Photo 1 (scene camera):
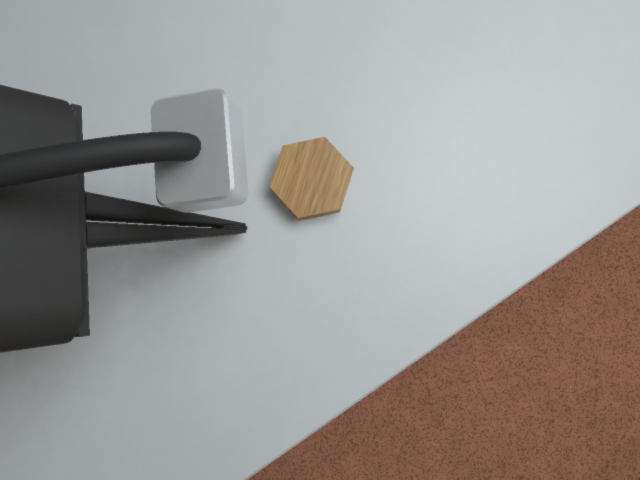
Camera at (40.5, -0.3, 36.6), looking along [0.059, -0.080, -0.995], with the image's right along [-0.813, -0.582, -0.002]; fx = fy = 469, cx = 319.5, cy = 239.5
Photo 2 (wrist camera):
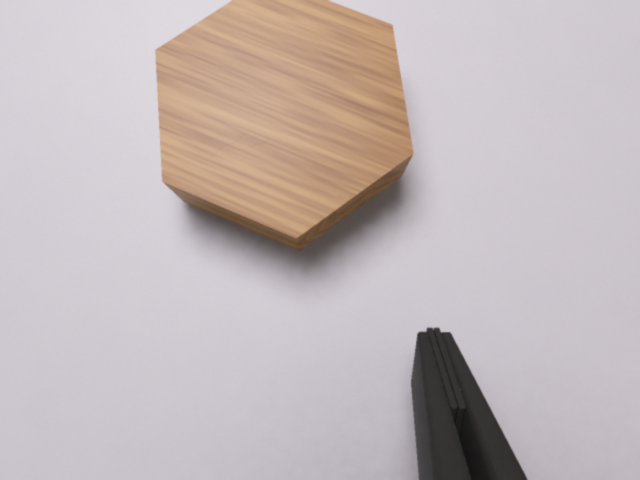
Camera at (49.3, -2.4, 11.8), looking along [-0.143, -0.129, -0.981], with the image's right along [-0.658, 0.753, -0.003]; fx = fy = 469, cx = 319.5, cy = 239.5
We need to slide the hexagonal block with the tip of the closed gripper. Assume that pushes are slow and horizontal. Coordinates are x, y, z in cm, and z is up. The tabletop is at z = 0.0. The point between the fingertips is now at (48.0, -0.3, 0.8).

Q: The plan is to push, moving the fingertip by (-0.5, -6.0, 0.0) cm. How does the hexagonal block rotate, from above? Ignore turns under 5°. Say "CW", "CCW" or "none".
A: CW
